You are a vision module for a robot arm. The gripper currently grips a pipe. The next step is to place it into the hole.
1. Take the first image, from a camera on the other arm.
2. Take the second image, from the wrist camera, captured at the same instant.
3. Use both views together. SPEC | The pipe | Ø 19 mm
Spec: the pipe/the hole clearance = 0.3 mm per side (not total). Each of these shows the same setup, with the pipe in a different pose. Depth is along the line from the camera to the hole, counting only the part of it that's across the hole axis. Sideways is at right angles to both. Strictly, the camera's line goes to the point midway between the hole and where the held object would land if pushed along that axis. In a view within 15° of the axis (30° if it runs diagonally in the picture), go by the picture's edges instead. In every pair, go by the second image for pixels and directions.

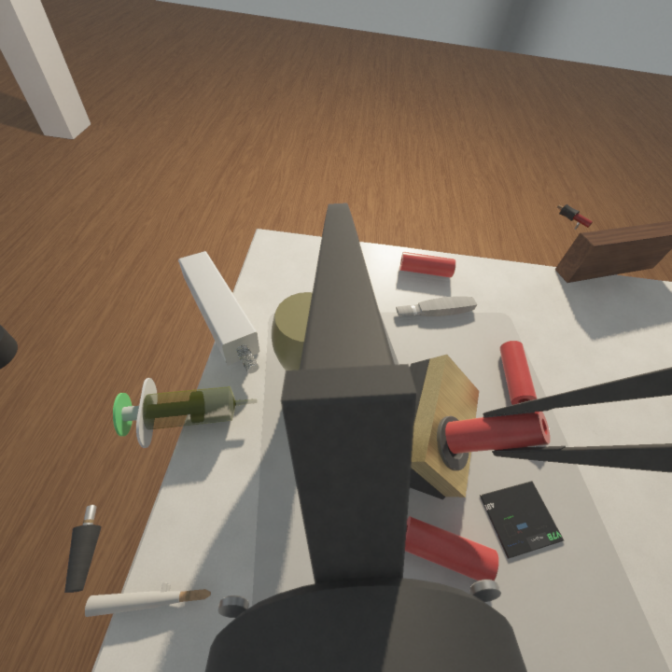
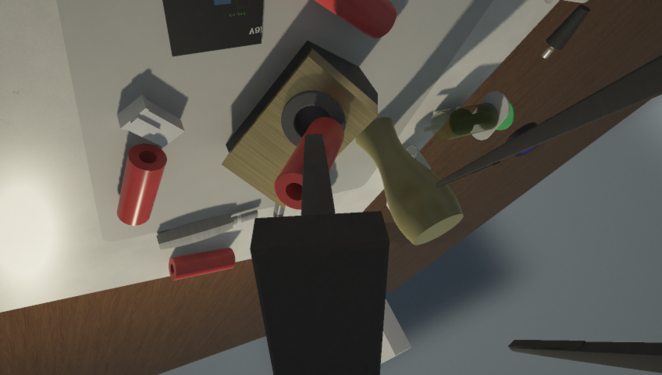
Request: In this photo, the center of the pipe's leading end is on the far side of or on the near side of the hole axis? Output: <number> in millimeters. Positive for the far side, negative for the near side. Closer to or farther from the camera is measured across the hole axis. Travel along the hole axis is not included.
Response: +2.1
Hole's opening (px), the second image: (312, 123)
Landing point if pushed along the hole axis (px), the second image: (326, 131)

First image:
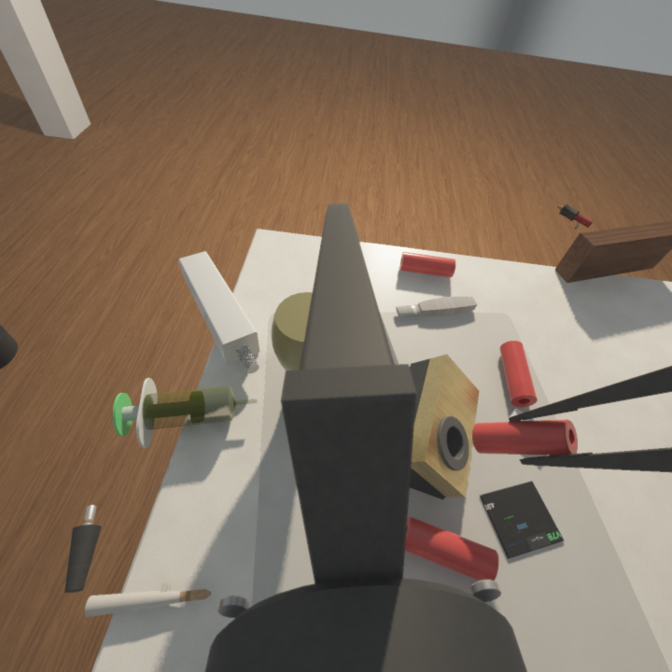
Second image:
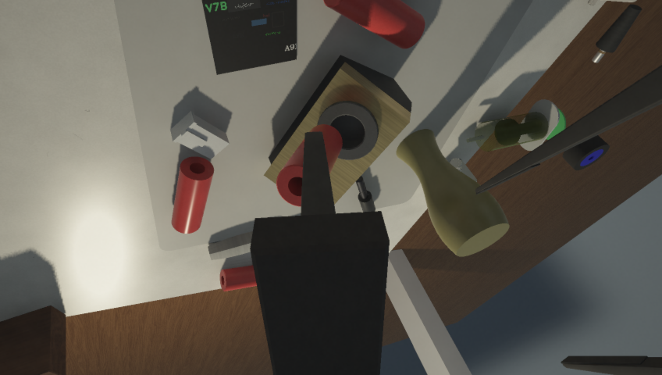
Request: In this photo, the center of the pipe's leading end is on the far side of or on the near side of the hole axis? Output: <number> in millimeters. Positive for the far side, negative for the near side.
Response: +4.9
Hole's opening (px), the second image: (346, 132)
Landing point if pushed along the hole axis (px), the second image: (329, 133)

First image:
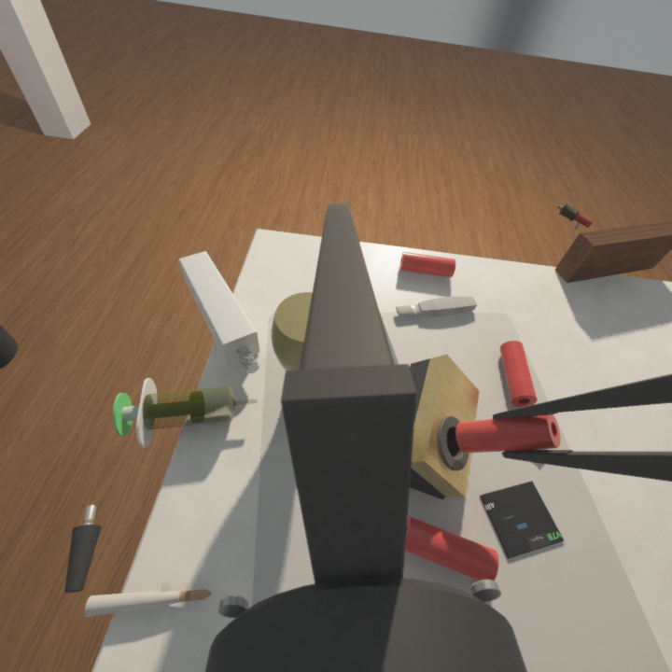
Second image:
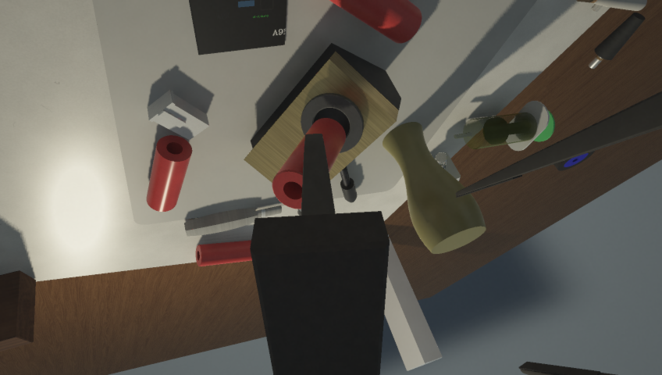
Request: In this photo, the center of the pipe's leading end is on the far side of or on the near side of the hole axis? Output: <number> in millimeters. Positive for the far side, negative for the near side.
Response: +2.5
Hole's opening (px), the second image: (331, 125)
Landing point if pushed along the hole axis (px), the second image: (330, 130)

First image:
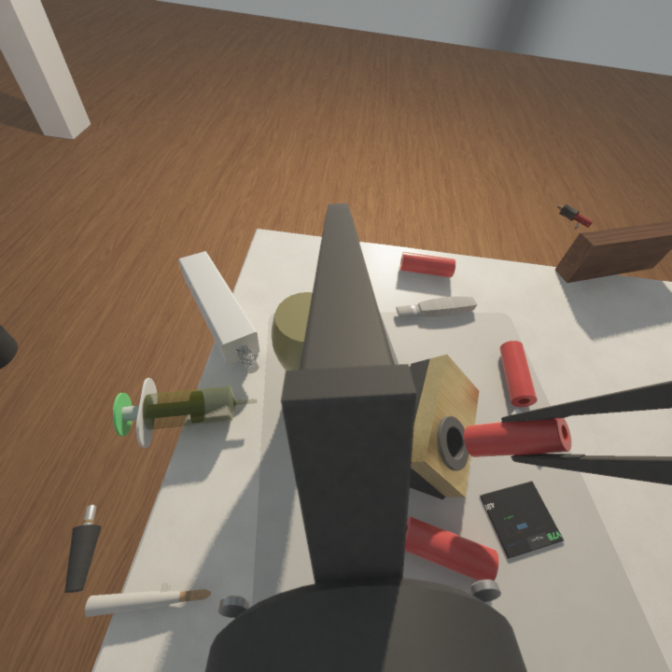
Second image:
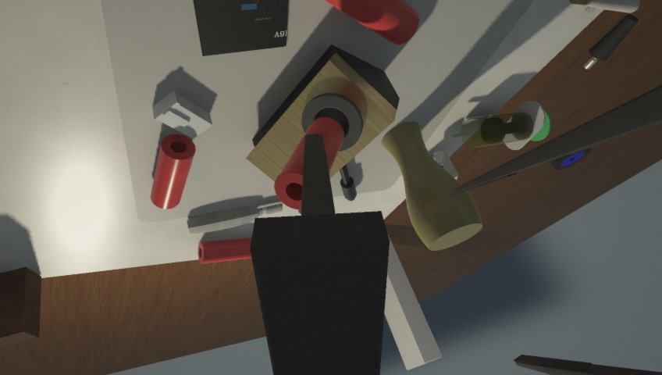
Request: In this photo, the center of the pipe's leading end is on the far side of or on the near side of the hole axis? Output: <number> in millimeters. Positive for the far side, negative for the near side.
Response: 0.0
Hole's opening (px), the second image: (331, 124)
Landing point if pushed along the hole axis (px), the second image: (331, 124)

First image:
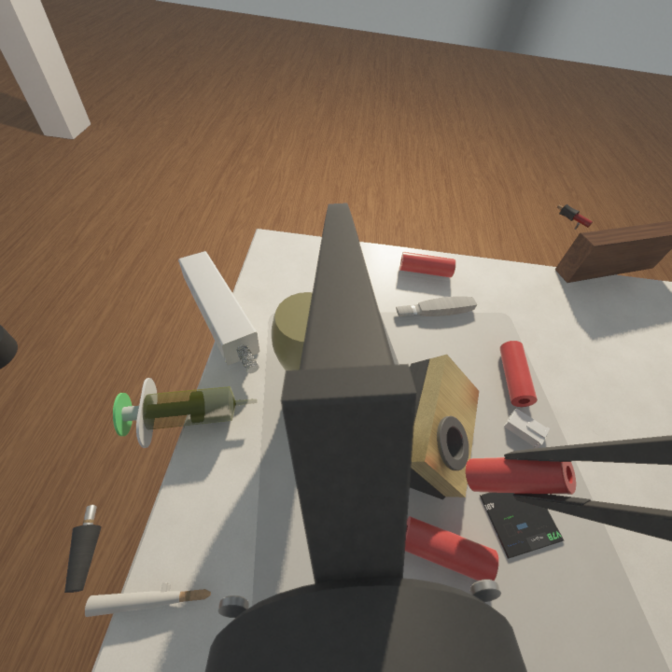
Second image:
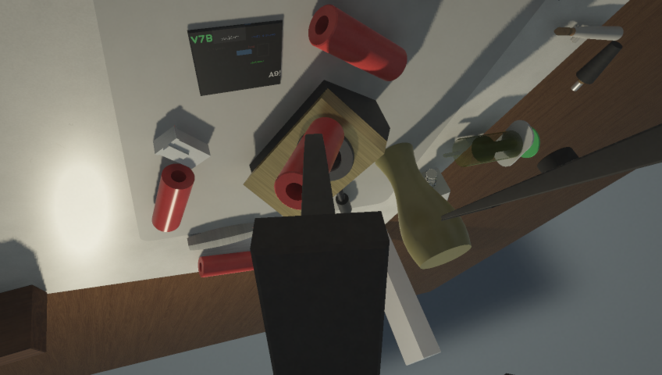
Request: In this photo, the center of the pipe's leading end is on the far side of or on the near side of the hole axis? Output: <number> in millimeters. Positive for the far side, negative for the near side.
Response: -19.1
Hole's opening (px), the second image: (324, 156)
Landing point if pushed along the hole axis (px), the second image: (330, 126)
